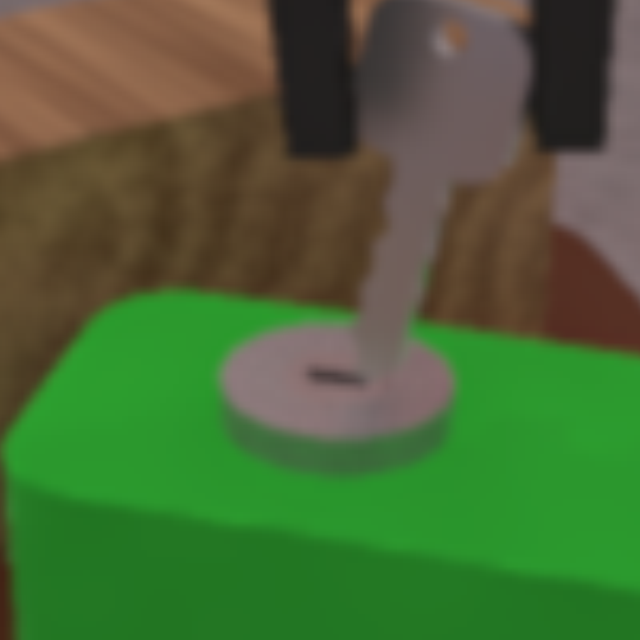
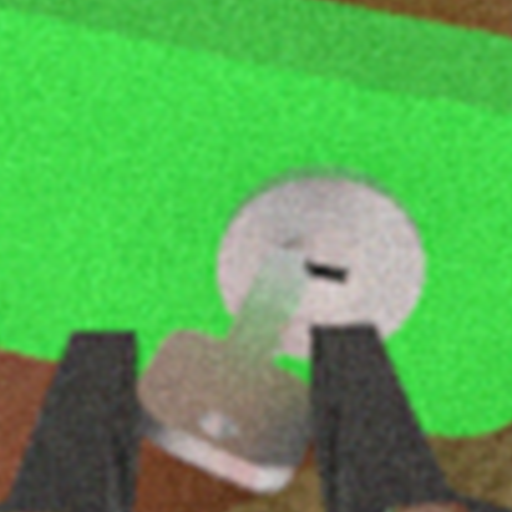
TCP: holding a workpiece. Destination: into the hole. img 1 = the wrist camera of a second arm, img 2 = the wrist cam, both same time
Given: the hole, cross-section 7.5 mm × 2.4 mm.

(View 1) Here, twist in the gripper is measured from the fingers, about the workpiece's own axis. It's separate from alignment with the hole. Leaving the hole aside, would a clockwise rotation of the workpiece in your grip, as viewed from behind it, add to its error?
Yes
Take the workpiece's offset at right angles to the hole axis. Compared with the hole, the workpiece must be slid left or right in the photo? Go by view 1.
Left
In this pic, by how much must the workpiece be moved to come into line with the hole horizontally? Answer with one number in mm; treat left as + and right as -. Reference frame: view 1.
+4 mm
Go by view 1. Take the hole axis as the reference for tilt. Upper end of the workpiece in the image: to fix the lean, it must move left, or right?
left
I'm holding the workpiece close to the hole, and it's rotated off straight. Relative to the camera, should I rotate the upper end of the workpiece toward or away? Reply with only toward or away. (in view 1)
toward
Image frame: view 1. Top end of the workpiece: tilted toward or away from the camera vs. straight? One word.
away
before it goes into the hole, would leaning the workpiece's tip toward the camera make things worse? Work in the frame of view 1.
yes
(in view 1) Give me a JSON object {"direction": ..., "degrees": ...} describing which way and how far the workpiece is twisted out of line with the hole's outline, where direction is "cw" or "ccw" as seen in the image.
{"direction": "cw", "degrees": 10.7}
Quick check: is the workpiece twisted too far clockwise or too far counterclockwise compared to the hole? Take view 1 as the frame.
clockwise
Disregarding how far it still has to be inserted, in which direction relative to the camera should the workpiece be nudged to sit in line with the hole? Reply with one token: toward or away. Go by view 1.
away
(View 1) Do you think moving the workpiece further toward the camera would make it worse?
Yes
